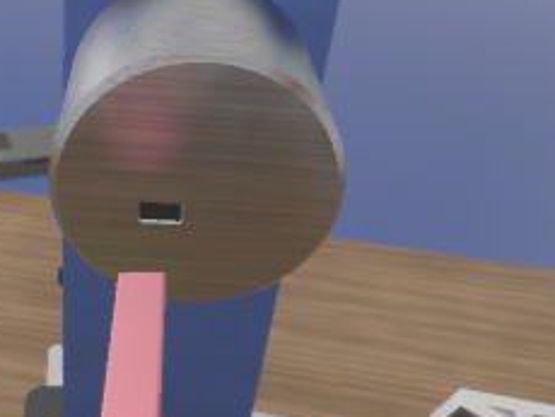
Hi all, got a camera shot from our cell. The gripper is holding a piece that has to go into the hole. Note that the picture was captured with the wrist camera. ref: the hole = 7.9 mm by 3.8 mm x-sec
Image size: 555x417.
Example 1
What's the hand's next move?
Twist the piece 8° clockwise, as seen from its tail end. Shift the piece 3 mm right. Then guide it straight in.
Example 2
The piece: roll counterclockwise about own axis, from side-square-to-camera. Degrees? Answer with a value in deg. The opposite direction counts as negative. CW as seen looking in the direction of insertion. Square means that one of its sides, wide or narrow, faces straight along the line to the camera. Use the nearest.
8
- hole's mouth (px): (160, 213)
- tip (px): (142, 279)
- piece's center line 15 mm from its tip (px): (137, 343)
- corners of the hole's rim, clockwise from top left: (139, 203), (182, 206), (180, 222), (138, 220)
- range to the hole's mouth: 14.5 cm
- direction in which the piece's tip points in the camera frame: [0.02, -0.60, 0.80]
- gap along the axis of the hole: 20 mm
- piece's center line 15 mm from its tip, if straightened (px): (139, 342)
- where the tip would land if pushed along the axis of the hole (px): (144, 213)
